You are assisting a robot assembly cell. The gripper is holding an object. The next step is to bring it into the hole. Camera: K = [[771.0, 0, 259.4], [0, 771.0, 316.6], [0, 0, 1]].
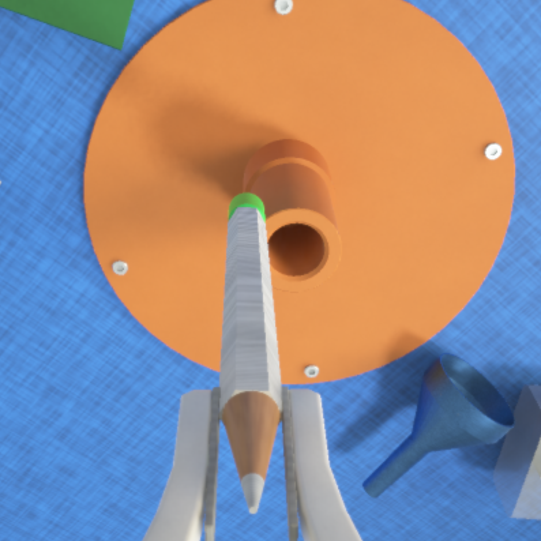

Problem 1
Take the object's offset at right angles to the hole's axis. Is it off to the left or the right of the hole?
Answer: left
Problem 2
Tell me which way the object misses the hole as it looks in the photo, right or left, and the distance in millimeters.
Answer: Left, 14.0 millimeters
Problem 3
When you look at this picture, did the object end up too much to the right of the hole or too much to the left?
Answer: left
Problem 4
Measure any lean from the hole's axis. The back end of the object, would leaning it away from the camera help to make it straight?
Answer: Yes
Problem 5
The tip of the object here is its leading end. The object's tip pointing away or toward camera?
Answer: away
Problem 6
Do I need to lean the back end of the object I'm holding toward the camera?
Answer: No.
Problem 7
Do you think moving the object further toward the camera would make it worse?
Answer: Yes
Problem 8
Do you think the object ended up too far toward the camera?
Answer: Yes
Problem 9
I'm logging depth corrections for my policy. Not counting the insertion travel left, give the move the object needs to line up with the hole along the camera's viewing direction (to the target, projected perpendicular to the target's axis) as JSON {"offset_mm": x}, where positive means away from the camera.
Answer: {"offset_mm": 16.8}
